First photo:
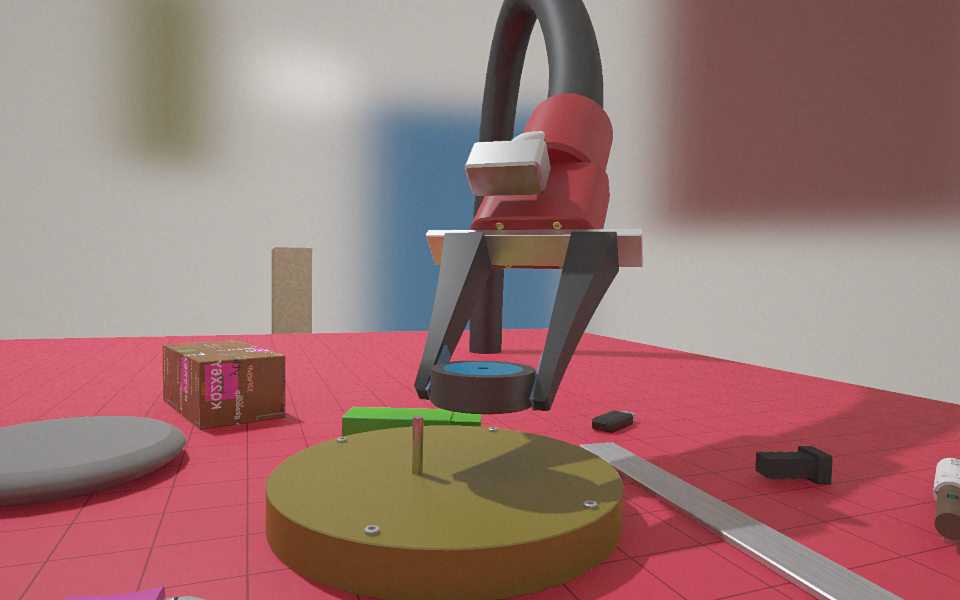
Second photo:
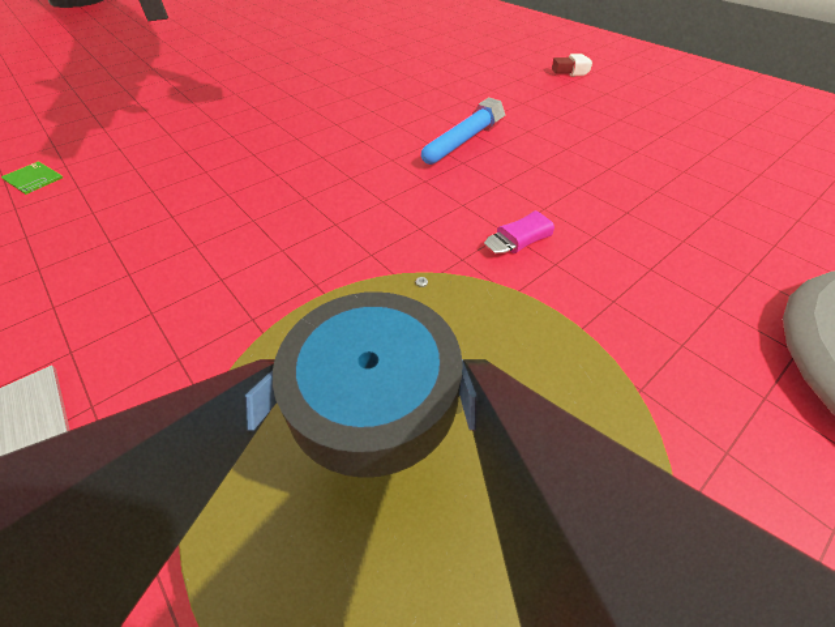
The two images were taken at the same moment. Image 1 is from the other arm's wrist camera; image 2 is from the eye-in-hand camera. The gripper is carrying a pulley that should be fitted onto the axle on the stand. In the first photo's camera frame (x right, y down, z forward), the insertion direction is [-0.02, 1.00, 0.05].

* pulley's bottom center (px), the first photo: (482,402)
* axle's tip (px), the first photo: (418,416)
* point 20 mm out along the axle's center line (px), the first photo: (418,373)
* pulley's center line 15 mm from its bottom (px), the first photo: (483,370)
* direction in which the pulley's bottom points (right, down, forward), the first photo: [-0.02, 1.00, 0.05]
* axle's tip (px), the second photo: (461,366)
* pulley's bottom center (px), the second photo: (372,392)
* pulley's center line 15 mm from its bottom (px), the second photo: (368,362)
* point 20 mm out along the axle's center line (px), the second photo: (467,327)
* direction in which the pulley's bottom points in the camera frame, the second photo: [0.00, 0.68, 0.73]
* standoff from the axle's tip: 7 mm
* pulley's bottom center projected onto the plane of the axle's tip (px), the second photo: (374,403)
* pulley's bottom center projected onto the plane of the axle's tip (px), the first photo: (482,416)
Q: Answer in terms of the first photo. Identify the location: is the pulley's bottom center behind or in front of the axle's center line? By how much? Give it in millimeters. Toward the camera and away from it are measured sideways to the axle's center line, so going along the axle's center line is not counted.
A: behind, 2 mm
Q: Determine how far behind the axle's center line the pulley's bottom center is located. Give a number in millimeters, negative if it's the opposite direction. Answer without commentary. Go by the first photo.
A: +2
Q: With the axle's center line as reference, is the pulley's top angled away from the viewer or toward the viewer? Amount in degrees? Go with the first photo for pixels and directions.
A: toward, 0.1 degrees
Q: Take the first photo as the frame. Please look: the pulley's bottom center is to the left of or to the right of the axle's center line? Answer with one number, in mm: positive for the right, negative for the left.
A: +30
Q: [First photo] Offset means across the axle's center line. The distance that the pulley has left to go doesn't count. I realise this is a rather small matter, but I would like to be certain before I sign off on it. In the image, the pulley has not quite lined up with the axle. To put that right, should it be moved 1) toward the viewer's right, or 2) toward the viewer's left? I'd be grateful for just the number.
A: 2
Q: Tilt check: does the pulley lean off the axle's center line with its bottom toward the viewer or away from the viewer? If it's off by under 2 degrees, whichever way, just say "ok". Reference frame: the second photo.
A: ok
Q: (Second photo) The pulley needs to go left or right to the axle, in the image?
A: Right
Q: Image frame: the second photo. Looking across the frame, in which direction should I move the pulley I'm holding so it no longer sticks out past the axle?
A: To the right.
